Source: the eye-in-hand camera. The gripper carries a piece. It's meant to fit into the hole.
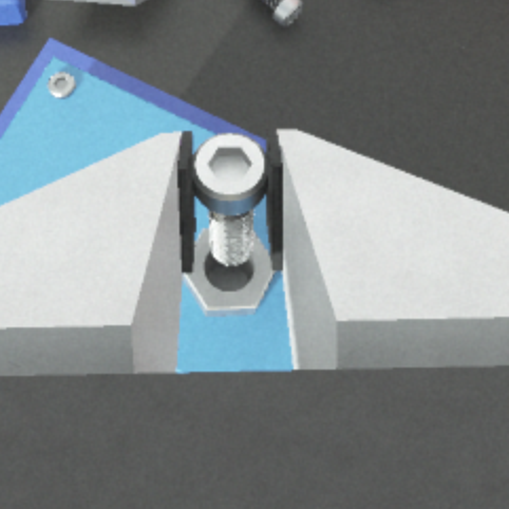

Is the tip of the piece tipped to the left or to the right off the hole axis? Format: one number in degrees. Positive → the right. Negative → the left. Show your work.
Tip at (231, 247)
30 mm back along its center line: (230, 169)
If it were straight, that would be at (237, 198)
The difference has a component of 7.1 px to the left
At about 6.33 px/mm, that's 7.1 / 6.33 = 1.1 mm
Its tail end leans asin(1.1 / 30) = 2° that way, so its tip points to the right
Final answer: 2

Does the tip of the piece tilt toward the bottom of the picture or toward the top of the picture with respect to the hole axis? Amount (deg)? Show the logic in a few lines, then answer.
Tip at (231, 247)
30 mm back along its center line: (230, 169)
If it were straight, that would be at (237, 198)
The difference has a component of 29.1 px toward the top of the picture
At about 6.0 px/mm, that's 29.1 / 6.0 = 4.9 mm
Its tail end leans asin(4.9 / 30) = 9° that way, so its tip points toward the bottom of the picture
Final answer: 9° down

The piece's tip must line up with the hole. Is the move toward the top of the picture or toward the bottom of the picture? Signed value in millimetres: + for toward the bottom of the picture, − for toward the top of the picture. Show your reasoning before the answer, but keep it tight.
Tip at (231, 247), hole at (229, 266)
Gap along the axis ≈ 1.9 mm
Pushed straight in, it lands at (231, 249)
Its miss has a component of 17.3 px toward the top of the picture
Scale that way ≈ 5.17 px/mm
Offset = 17.3 / 5.17 = 3.3 mm
Final answer: 3.3
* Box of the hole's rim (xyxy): [203, 242, 254, 291]
